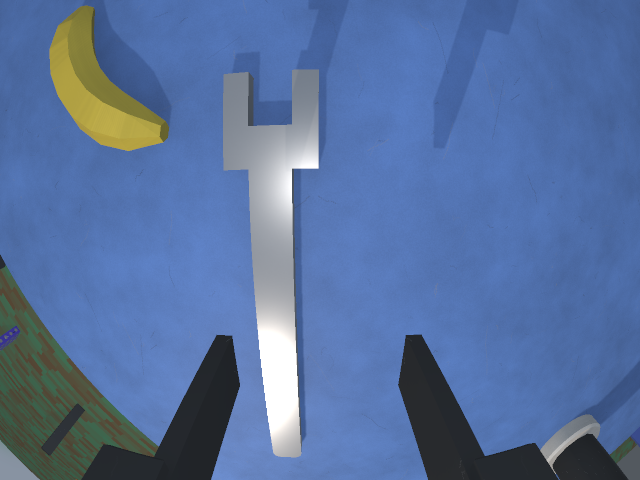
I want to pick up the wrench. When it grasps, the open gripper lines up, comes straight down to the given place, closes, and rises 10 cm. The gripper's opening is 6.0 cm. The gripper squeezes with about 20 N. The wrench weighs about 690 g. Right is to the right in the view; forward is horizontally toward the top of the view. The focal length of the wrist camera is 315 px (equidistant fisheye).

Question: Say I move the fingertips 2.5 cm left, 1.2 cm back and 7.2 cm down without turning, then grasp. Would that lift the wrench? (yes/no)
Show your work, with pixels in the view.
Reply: Open fingertips: (226, 303) and (327, 305)
Their height above the table: 0.8 cm
Way in: clear.
The fingers overlap it by 0.5 cm from their tips.
Width at the pads: 2.2 cm
Once gripped, the pads press on it head-on.
Weight: about 690 g
Center of mass: (275, 292), 0.8 cm horizontally from the middle of where it's gripped
The pads can hold that.
Answer: yes

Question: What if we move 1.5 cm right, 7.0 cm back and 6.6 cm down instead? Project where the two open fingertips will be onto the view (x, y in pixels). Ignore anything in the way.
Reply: (295, 387) and (387, 385)
